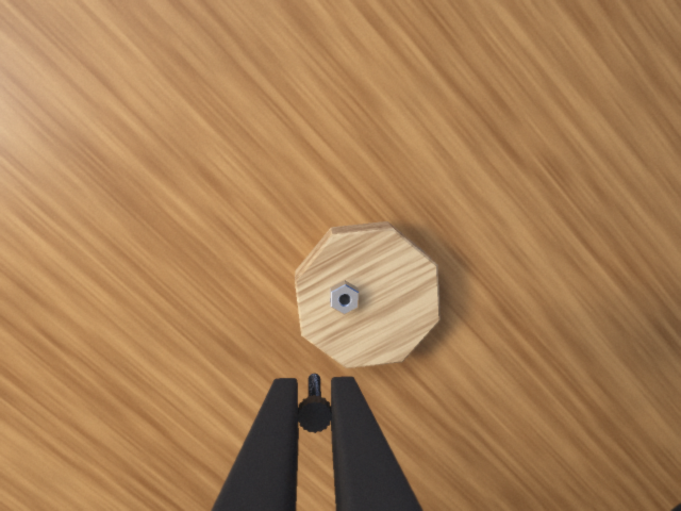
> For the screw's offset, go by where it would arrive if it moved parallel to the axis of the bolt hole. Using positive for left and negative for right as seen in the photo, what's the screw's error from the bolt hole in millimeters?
+11 mm
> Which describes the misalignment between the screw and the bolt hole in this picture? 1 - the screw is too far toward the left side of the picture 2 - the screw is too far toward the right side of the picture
1
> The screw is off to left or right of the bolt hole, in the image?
Left
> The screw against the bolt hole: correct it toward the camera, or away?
away
